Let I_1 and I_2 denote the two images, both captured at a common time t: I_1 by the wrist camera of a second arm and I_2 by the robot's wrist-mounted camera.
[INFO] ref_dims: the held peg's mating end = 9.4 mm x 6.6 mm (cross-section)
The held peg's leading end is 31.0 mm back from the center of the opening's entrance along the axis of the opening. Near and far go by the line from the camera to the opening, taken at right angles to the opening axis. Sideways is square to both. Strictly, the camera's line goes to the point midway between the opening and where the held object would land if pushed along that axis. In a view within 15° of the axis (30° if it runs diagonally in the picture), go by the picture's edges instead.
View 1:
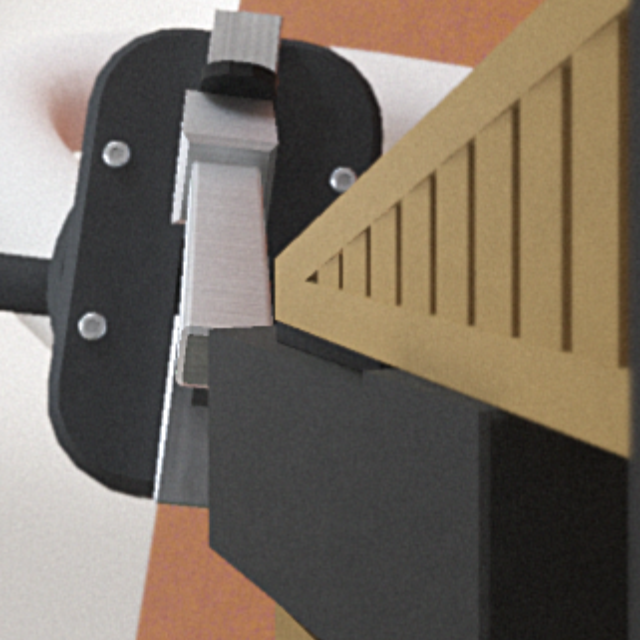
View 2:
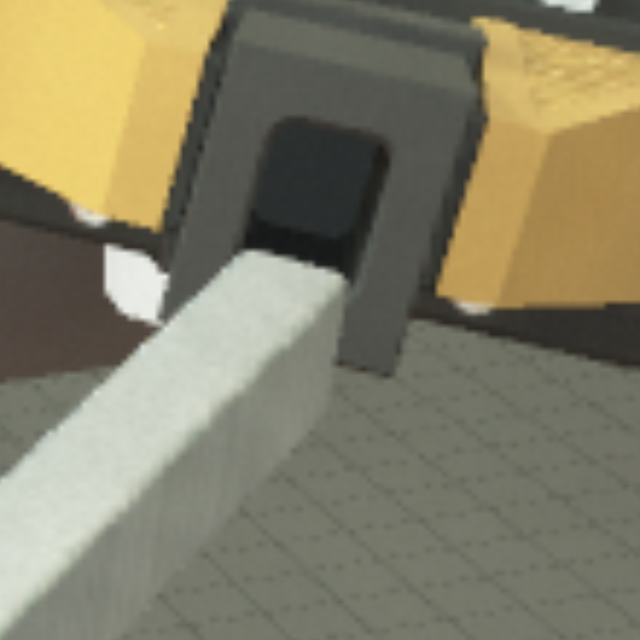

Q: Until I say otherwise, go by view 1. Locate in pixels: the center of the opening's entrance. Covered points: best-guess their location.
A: (322, 427)

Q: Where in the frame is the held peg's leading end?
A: (225, 362)

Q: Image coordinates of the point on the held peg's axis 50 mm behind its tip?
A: (224, 199)

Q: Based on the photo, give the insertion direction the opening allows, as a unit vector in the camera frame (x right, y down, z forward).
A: [0.38, 0.00, -0.93]

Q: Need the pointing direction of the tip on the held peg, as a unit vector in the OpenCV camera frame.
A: [0.05, 0.29, -0.96]

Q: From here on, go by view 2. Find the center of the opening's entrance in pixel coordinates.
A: (313, 212)

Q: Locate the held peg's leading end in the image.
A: (285, 331)

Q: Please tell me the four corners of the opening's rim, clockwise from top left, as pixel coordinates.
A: (277, 118), (396, 145), (349, 305), (232, 277)

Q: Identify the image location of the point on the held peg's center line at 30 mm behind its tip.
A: (52, 567)

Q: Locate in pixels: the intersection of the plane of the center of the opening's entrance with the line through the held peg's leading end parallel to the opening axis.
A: (295, 252)

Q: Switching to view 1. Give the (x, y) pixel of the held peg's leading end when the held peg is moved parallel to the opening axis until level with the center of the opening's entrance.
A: (355, 418)

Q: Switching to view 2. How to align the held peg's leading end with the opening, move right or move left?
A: right

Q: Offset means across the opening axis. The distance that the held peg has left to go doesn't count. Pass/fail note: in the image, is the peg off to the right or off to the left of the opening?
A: Off to the left

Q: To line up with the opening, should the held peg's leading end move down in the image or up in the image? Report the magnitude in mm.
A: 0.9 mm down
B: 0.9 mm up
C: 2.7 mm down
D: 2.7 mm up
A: D

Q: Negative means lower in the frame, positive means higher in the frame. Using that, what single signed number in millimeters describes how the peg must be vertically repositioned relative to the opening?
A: +2.7 mm

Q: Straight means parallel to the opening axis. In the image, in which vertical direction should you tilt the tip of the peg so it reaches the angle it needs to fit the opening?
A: Down

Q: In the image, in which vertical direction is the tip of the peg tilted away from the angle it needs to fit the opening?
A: Up

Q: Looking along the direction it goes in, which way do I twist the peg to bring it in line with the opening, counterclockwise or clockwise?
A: Twist it 4° clockwise.

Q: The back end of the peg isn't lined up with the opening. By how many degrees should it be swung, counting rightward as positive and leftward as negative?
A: +20°

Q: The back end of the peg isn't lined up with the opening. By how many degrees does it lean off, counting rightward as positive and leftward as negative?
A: -20°

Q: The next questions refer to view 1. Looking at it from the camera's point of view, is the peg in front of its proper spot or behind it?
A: behind

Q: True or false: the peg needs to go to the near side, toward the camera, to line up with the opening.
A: True
